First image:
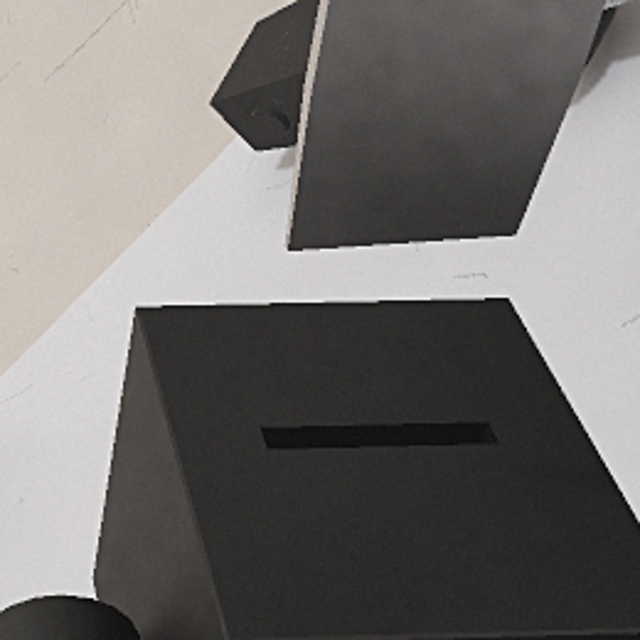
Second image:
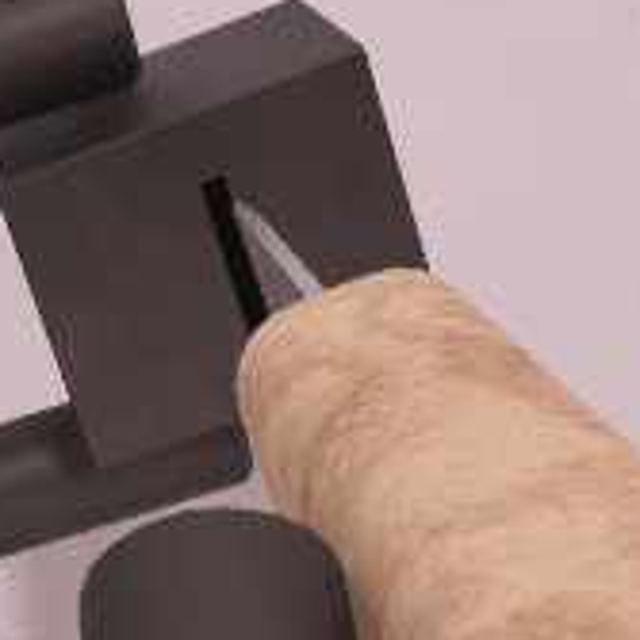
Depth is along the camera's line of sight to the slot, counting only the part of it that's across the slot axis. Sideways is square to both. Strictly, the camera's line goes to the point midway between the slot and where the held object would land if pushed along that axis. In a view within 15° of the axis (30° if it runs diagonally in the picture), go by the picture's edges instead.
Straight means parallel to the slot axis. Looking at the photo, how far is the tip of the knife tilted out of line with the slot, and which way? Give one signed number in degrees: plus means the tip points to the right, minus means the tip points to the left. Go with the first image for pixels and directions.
2.3°

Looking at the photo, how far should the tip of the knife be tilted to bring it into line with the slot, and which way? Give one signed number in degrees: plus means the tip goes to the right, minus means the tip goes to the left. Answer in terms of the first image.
-2.3°

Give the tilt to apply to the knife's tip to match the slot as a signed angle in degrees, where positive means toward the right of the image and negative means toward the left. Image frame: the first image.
-2.3°

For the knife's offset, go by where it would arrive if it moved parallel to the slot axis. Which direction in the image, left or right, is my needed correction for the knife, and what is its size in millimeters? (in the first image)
Right, 2 mm

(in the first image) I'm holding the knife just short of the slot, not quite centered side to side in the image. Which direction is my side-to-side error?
Leftward.

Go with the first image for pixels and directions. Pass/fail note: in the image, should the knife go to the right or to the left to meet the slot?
To the right
